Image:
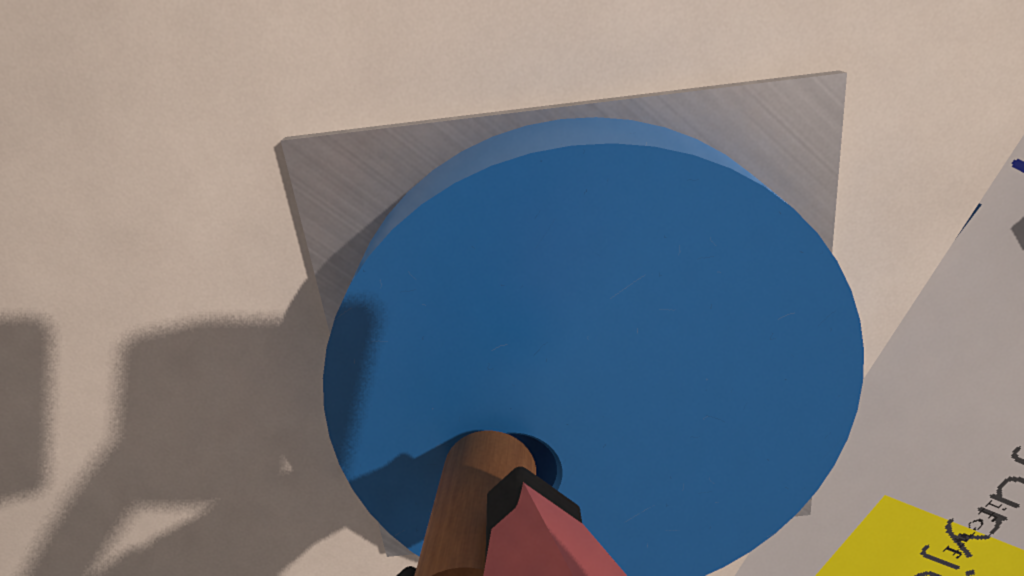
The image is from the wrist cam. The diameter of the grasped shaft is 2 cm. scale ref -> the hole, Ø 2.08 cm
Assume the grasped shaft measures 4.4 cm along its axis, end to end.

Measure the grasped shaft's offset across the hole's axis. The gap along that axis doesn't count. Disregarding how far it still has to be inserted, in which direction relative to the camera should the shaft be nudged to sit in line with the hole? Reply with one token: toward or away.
away
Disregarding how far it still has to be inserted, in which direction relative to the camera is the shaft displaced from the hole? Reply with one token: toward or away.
toward
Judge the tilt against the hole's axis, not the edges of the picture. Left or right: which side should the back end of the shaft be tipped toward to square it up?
Right
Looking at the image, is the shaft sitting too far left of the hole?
Yes
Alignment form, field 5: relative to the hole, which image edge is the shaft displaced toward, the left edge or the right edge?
Left edge
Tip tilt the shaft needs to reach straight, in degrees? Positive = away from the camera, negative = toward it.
-8°
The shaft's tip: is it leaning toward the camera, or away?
away
